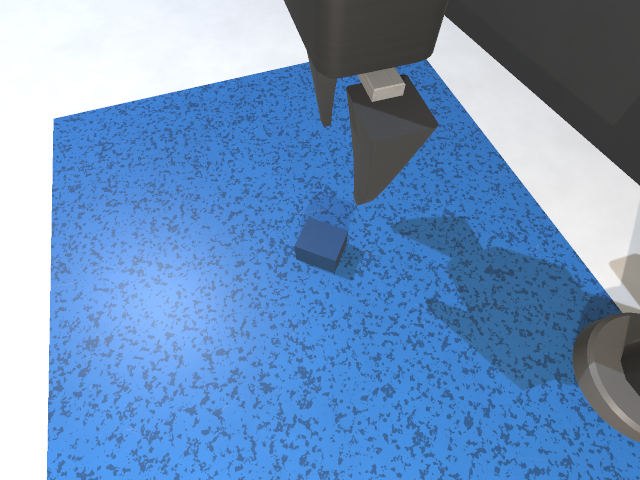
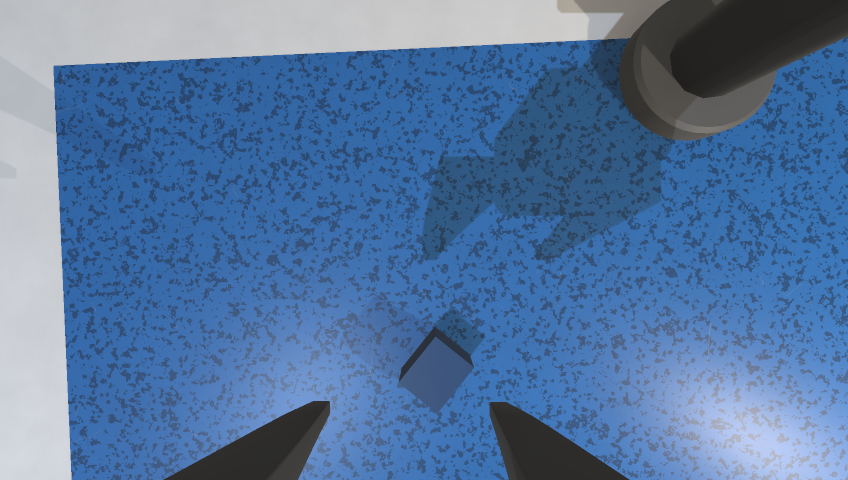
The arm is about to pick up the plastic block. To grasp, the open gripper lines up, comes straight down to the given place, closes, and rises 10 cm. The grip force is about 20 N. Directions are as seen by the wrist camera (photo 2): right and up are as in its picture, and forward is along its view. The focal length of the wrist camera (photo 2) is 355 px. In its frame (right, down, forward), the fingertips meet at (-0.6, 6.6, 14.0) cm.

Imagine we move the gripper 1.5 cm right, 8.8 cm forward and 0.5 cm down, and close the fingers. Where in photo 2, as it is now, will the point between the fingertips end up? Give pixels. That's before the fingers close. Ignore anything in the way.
(438, 350)

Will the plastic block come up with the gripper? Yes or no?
No
